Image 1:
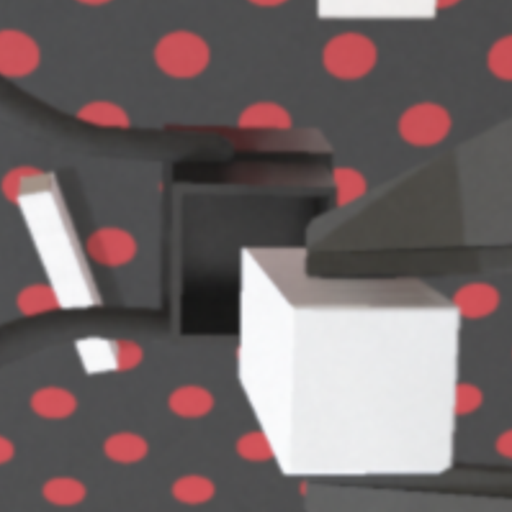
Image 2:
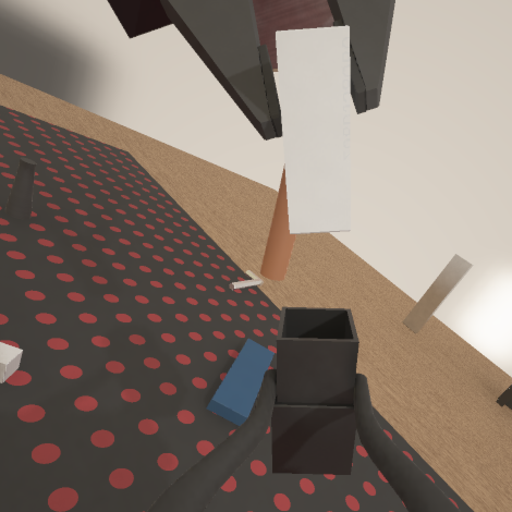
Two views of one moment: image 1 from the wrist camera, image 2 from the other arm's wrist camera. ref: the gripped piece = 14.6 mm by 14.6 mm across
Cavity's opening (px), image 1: (253, 266)
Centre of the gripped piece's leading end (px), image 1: (307, 313)
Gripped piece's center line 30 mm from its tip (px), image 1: (353, 368)
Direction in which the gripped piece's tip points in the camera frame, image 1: [-0.15, -0.19, 0.97]
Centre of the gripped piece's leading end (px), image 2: (319, 228)
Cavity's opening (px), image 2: (317, 322)
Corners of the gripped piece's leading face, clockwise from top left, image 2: (292, 226), (345, 223), (350, 231), (289, 234)
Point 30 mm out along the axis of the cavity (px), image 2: (322, 210)
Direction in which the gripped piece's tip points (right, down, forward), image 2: [0.06, 0.92, 0.40]
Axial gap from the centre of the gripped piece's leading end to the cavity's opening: 24.8 mm
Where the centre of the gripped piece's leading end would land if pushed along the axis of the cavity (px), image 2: (315, 315)
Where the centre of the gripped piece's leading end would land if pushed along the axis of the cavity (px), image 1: (290, 264)
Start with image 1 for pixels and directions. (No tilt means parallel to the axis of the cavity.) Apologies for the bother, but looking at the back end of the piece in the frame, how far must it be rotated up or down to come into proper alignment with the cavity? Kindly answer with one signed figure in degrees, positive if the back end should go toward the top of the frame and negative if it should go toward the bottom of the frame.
-5°
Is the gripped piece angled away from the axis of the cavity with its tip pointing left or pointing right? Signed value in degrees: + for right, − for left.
-3
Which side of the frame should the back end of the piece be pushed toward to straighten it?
Left
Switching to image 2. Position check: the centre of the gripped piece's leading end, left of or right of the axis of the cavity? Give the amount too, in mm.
Left, 0.5 mm
